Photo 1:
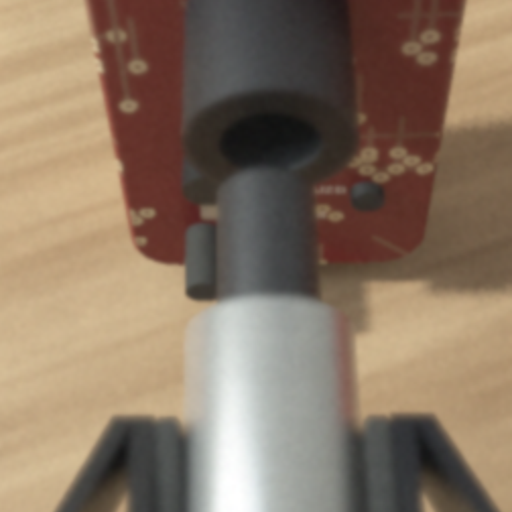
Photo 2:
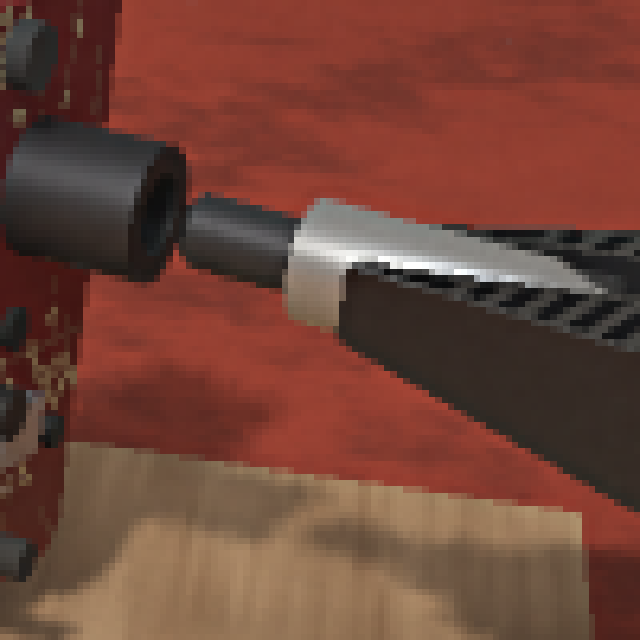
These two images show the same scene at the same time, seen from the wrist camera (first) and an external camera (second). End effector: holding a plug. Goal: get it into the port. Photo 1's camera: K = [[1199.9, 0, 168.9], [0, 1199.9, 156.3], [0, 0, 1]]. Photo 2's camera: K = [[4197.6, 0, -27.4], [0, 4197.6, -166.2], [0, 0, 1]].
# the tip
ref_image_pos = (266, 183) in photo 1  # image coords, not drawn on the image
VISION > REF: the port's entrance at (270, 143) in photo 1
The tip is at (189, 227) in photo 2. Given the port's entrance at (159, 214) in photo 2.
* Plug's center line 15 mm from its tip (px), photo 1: (269, 346)
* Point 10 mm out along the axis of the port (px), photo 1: (273, 243)
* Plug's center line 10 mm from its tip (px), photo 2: (275, 250)
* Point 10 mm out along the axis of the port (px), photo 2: (244, 234)
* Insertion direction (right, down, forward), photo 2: [-0.89, -0.17, 0.43]
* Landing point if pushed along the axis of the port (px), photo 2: (156, 219)
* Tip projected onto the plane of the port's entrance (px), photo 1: (265, 147)
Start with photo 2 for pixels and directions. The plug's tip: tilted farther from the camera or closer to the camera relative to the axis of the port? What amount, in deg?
0°
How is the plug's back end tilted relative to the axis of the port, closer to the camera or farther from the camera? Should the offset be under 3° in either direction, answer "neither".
neither
